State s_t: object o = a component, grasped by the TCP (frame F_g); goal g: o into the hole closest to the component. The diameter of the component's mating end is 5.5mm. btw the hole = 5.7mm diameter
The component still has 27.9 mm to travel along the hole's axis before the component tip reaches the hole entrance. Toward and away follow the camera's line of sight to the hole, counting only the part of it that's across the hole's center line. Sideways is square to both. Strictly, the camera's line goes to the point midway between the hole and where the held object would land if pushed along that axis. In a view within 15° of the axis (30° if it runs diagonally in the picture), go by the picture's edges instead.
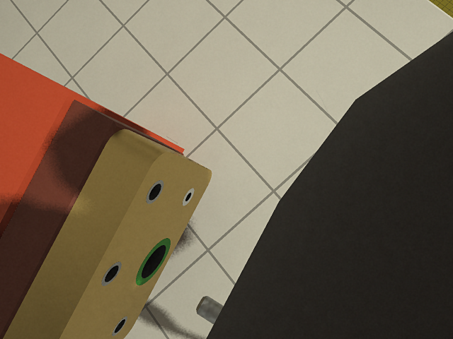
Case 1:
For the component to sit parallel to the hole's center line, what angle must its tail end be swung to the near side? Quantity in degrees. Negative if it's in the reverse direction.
3.8
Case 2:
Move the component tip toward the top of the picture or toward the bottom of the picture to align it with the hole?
down
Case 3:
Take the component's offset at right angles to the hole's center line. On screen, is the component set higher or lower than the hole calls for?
higher
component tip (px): (199, 303)
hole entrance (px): (111, 273)
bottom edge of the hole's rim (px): (105, 282)
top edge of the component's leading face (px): (203, 296)
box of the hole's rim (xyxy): [104, 265, 118, 282]
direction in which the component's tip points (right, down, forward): [-0.86, -0.46, 0.21]
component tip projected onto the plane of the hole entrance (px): (124, 251)
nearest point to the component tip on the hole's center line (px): (186, 327)
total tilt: 4.2°
